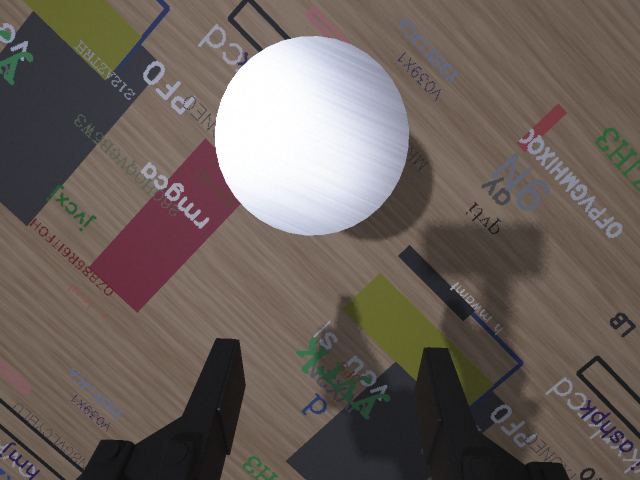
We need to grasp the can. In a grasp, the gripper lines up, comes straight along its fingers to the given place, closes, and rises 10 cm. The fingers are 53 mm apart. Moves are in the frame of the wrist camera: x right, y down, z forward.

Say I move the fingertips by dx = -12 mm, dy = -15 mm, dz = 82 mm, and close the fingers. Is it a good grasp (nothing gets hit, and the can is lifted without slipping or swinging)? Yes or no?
No

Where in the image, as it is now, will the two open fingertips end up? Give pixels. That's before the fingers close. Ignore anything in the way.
[248, 285] and [354, 289]

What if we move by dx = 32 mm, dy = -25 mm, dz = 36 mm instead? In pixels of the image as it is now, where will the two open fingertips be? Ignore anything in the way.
[340, 270] and [478, 275]

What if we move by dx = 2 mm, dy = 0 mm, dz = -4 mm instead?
[248, 367] and [429, 375]

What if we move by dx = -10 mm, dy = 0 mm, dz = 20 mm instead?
[224, 346] and [375, 352]

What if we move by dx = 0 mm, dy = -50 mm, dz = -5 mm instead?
[239, 196] and [422, 201]

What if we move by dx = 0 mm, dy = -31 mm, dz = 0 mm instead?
[242, 260] and [418, 266]

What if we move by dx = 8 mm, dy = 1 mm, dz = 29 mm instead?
[279, 341] and [422, 347]

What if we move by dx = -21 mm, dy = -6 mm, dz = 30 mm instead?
[200, 322] and [342, 328]

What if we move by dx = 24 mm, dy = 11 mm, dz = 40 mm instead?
[321, 359] and [454, 365]
